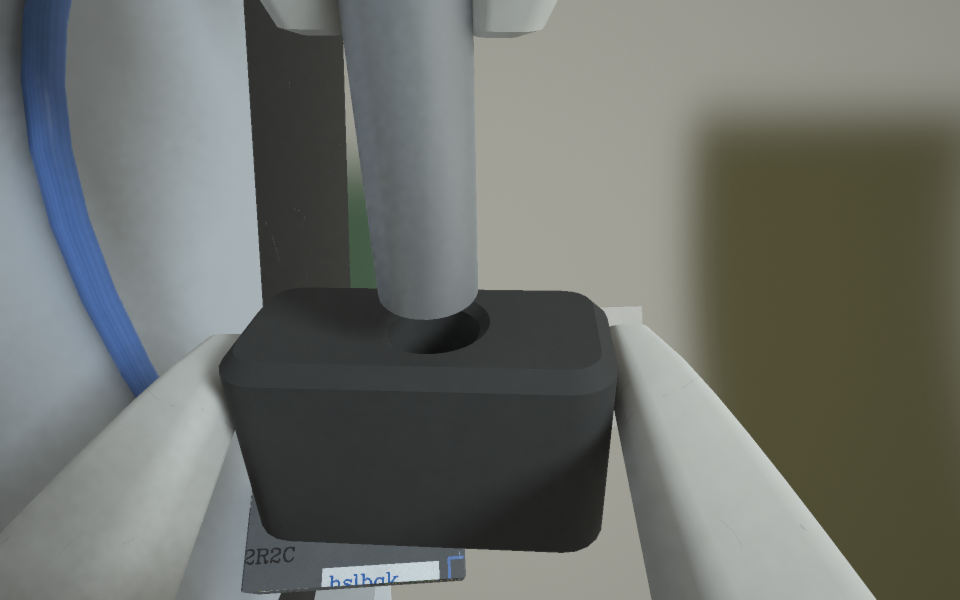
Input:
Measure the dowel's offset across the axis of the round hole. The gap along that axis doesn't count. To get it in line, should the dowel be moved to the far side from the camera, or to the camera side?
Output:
To the far side from the camera, 4 mm.
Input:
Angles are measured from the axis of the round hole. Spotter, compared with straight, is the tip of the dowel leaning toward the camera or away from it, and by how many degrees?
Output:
Away from the camera, 7°
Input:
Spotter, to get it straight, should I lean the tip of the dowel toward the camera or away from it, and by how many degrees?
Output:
Toward the camera, 7°
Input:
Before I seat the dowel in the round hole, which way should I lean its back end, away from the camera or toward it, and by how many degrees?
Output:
Away from the camera, by 7 degrees.
